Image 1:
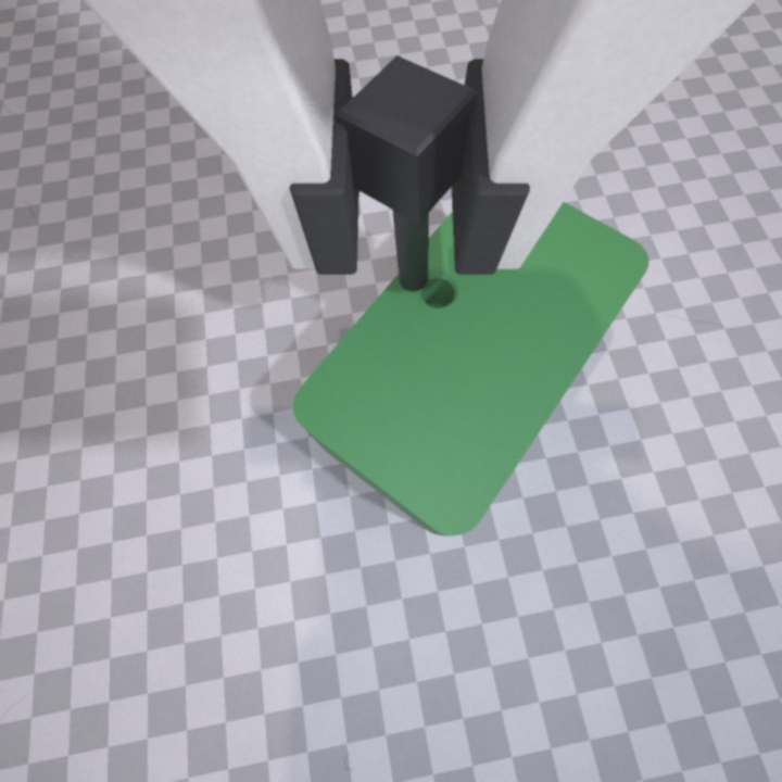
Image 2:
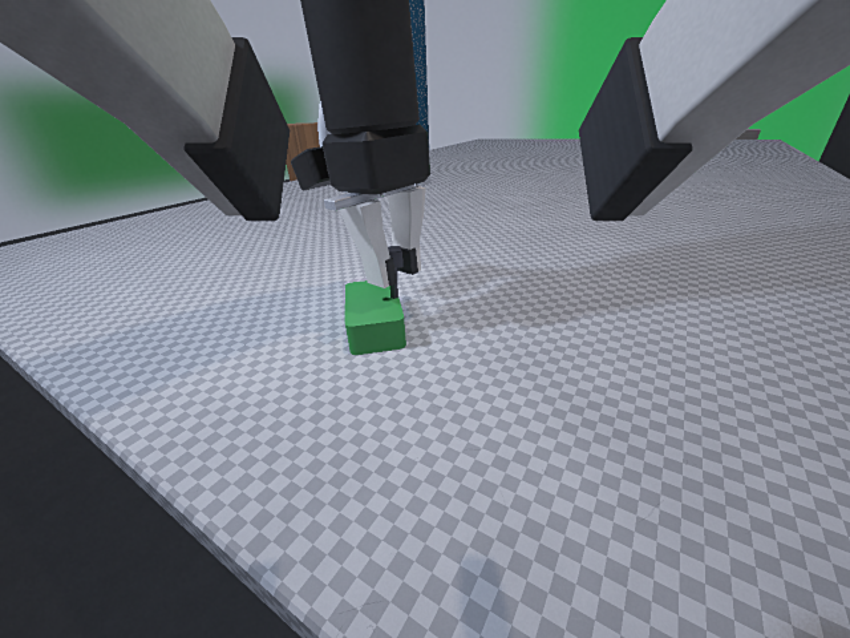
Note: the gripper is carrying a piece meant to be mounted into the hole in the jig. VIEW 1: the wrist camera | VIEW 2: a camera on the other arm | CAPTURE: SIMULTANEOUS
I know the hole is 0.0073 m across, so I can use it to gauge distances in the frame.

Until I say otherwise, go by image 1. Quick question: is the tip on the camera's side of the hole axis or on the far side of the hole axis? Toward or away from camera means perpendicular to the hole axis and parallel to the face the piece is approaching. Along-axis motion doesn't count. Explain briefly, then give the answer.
Image 1: tip at [413, 278], hole at [437, 290]
Image 2: tip at [394, 297], hole at [387, 298]
Let g be the gap along the axis, d the offset away from image 1's camera, and s the offset to the right in image 1
s ≈ -5.5 mm
In image 1 it looks 1.9 mm out along the axis: 0.52 g + 0.85 d + 0.05 s = 1.9
In image 2 it looks 0.8 mm out along the axis: 0.89 g - 0.37 d - 0.25 s = 0.8
Solving: g = 0.3 mm, d = 2.4 mm
So: Far side
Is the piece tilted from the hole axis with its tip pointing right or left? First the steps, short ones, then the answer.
Tip at [413, 278]
30 mm back along its center line: [408, 164]
If it were straight, that would be at [417, 168]
The difference has a component of 9.1 px left
At about 6.53 px/mm, that's 9.1 / 6.53 = 1.4 mm
Its tail end leans asin(1.4 / 30) = 3° that way, so its tip points right
So: Right
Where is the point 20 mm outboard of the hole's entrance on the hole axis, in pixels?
[446, 228]
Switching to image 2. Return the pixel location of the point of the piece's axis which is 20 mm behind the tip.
[393, 274]
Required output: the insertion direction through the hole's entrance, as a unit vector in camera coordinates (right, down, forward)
[0.04, 0.86, 0.50]
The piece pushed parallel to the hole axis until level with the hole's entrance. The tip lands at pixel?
[394, 297]
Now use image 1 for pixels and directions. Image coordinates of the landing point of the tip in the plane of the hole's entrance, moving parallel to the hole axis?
[413, 279]
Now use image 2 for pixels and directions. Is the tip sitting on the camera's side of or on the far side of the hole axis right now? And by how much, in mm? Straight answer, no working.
1.2 mm to the far side
